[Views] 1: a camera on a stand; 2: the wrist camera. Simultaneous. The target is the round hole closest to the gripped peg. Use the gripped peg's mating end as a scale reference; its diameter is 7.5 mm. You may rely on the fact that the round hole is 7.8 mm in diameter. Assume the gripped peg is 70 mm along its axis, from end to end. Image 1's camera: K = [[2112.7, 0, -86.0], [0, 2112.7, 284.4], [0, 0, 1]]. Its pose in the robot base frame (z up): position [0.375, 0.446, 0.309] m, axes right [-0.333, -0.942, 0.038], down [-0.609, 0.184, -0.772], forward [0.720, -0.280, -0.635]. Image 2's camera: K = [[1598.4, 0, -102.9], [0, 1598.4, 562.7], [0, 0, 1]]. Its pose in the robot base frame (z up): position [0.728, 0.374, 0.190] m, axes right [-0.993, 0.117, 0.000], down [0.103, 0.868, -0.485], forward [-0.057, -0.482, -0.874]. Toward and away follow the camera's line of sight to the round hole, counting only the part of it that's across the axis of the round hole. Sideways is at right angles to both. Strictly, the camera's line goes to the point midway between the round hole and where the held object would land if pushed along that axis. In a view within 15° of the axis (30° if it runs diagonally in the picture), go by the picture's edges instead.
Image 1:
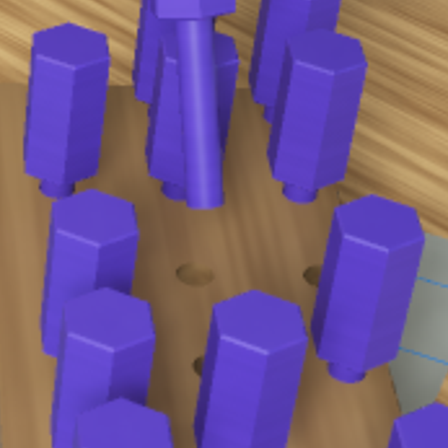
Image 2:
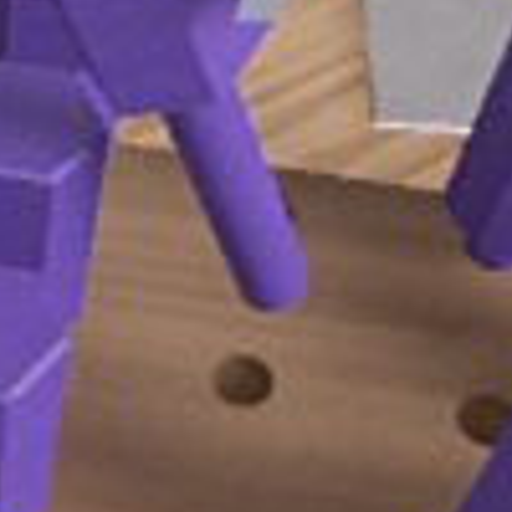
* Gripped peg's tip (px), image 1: [205, 204]
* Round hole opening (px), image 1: [194, 274]
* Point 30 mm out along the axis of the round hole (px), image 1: [213, 157]
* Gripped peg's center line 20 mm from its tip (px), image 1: [199, 107]
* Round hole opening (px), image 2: [242, 380]
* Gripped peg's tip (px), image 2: [273, 282]
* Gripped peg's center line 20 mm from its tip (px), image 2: [228, 173]
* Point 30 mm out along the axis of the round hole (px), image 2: [297, 210]
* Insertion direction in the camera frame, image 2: [0.00, 0.49, 0.87]
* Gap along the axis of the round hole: 18 mm
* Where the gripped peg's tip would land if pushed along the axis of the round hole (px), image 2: [241, 380]
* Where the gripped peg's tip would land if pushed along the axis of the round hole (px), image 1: [194, 274]

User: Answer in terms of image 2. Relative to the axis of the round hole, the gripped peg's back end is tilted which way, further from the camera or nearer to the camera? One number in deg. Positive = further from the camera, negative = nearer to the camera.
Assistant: -11

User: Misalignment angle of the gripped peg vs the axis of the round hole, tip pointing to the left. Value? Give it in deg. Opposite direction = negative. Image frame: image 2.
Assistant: -22

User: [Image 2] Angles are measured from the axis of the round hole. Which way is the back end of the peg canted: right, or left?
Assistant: It's canted left.
